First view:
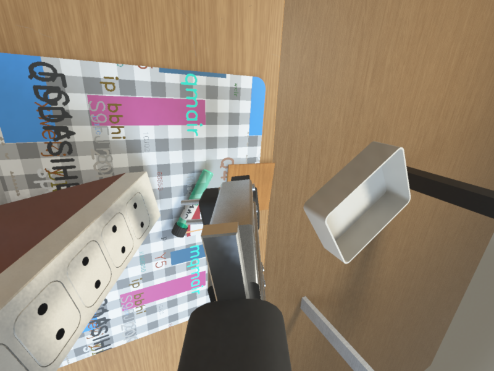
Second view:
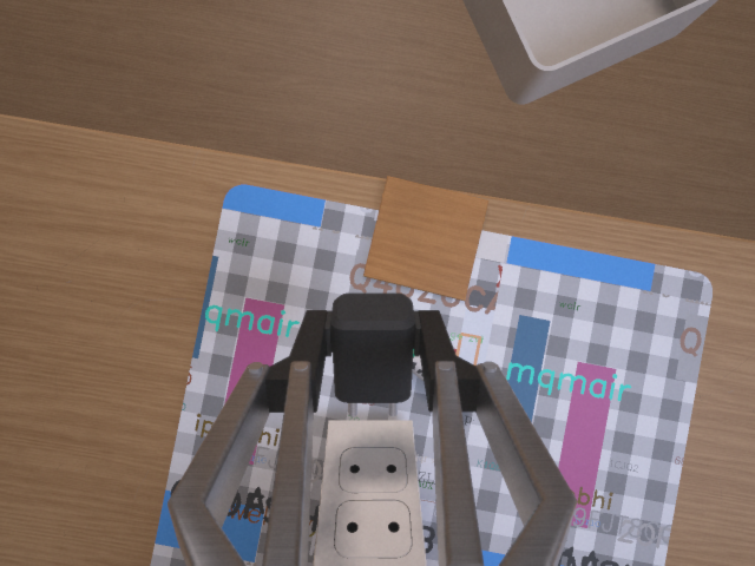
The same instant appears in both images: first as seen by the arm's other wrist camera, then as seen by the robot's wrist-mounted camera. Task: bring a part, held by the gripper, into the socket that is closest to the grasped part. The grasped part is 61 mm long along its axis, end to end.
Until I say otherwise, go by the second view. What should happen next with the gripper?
It's lined up and straight, so slide it straight in.
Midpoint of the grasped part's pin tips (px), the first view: [184, 212]
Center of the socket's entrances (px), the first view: [138, 215]
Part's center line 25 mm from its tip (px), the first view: [213, 210]
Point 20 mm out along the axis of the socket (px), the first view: [161, 213]
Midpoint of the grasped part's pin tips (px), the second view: [373, 414]
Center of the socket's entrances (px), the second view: [373, 468]
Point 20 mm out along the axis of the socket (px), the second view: [373, 442]
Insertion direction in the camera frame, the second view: [0.00, 0.87, 0.50]
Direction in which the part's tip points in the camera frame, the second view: [0.00, 0.86, 0.50]
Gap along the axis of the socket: 39.7 mm
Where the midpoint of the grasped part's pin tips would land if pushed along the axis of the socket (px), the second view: [373, 469]
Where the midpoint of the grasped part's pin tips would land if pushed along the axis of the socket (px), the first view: [138, 215]
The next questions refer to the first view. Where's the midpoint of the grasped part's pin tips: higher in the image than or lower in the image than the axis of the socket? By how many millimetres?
0.2 mm lower
